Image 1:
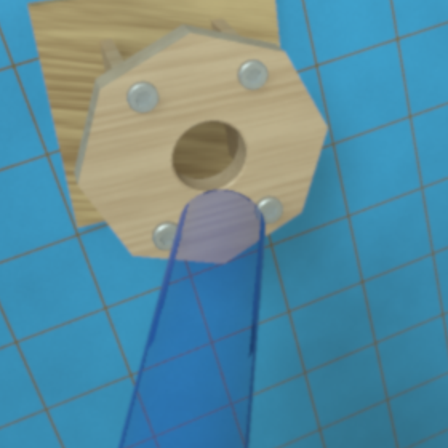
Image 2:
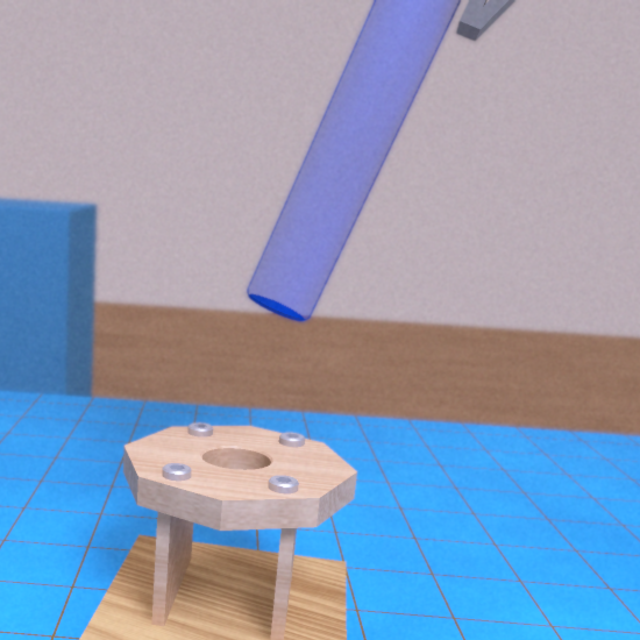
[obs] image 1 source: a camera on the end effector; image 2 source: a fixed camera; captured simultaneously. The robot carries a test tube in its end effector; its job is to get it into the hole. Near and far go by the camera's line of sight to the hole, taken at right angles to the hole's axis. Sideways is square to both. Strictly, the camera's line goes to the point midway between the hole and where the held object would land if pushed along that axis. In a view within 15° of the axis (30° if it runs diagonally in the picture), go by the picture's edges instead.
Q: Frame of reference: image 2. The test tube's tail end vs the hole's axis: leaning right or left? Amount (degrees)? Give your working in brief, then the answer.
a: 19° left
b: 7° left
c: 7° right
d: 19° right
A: Tip at [276, 307]
50 mm back along its center line: [378, 84]
If it were straight, that would be at [297, 66]
The difference has a component of 81.7 px right
At about 4.94 px/mm, that's 81.7 / 4.94 = 16.5 mm
Its tail end leans asin(16.5 / 50) = 19° that way, so its tip points left
=> d
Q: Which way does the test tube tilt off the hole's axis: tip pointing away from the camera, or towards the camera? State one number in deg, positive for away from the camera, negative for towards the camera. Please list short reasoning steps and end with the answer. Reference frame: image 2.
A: If it were straight, the test tube would be seen about 81° from end-on
It's seen about 79° from end-on
Its tail end leans 81 - 79 = 2° towards the camera, so its tip points away from the camera
=> 2
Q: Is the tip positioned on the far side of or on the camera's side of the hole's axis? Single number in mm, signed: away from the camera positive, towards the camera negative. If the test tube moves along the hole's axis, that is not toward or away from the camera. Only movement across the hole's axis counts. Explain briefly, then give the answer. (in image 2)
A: Image 2: tip at [276, 307], hole at [236, 457]
Image 1: tip at [222, 225], hole at [210, 157]
Let g be the gap along the axis, d the offset away from image 2's camera, and s the offset to the right in image 2
s ≈ 6.3 mm
In image 2 it looks 33.9 mm out along the axis: 0.95 g + 0.32 d - 0.01 s = 33.9
In image 1 it looks 11.5 mm out along the axis: 0.46 g + 0.85 d - 0.26 s = 11.5
Solving: g = 37.4 mm, d = -4.8 mm
=> -4.8
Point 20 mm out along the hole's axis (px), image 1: [235, 196]
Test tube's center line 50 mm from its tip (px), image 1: [189, 417]
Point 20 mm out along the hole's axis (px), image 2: [242, 376]
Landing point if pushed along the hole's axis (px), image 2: [262, 466]
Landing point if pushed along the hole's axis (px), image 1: [177, 146]
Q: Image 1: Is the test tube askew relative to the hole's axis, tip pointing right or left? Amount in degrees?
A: Right, 18°
